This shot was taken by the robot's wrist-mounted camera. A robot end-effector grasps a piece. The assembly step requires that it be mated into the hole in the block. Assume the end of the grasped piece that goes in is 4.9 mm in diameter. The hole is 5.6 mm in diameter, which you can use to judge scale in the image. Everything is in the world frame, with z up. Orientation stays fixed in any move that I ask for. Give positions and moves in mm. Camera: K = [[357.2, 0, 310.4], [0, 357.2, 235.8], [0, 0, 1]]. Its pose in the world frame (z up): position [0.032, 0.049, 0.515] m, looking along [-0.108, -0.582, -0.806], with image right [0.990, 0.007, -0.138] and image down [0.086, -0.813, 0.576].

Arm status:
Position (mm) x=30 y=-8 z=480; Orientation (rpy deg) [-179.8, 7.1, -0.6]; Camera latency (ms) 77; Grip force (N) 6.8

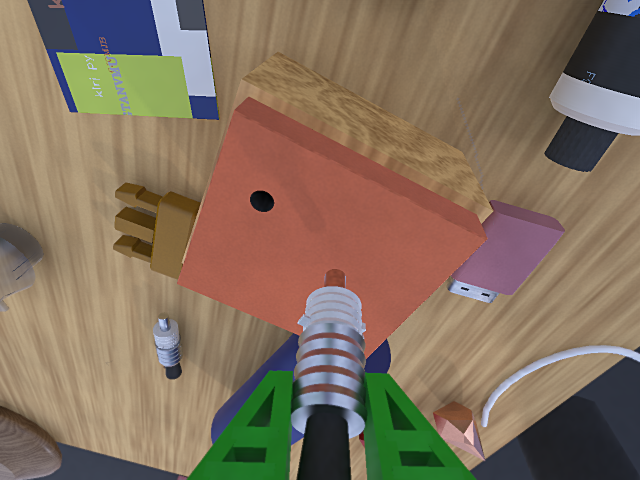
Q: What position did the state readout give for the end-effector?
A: x=30 y=-8 z=480
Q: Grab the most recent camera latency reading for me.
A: 77 ms
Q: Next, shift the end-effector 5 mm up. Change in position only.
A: x=0 y=0 z=5
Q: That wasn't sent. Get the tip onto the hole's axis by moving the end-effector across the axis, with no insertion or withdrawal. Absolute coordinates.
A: x=12 y=7 z=480
